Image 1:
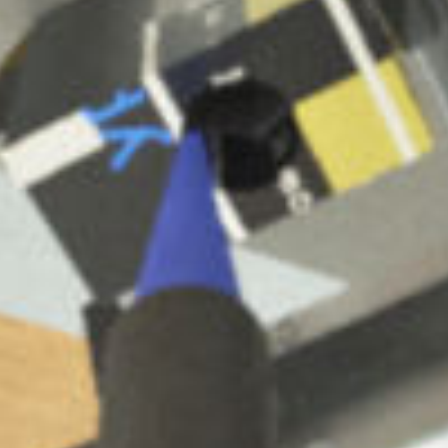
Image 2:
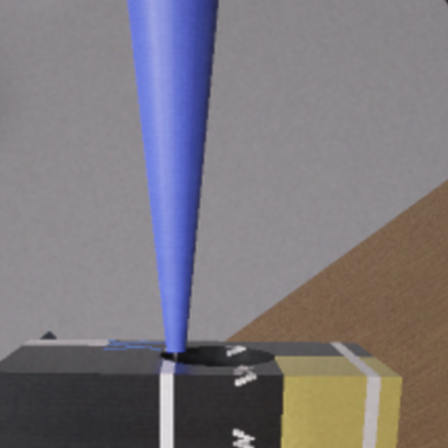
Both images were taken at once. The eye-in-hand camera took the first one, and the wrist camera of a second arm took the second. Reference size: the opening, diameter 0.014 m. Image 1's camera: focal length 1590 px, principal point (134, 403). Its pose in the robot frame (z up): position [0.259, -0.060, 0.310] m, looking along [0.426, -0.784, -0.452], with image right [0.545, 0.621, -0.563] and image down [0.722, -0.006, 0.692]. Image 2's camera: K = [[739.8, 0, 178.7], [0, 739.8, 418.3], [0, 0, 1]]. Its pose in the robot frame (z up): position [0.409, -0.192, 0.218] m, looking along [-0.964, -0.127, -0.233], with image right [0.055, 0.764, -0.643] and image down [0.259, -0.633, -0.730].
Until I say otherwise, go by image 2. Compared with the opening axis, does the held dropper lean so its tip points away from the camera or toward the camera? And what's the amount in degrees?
0°

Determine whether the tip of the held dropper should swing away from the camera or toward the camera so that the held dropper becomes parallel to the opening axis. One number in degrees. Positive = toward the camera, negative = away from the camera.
0

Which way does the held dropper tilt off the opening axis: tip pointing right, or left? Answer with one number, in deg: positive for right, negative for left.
1

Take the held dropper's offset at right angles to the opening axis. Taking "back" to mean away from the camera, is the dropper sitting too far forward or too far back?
too far back

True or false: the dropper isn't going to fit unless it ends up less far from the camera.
True
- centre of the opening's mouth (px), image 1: (239, 136)
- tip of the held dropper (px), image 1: (192, 140)
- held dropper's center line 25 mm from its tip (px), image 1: (190, 236)
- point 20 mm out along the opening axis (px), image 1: (245, 209)
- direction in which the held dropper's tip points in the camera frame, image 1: [0.04, -0.53, 0.85]
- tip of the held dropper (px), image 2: (176, 350)
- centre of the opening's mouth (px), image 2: (217, 355)
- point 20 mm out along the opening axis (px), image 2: (220, 182)
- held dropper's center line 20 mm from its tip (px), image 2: (174, 181)
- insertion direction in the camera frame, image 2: [-0.01, 0.97, 0.26]
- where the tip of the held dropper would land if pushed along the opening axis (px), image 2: (176, 352)
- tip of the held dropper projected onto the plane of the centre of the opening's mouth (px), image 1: (192, 140)
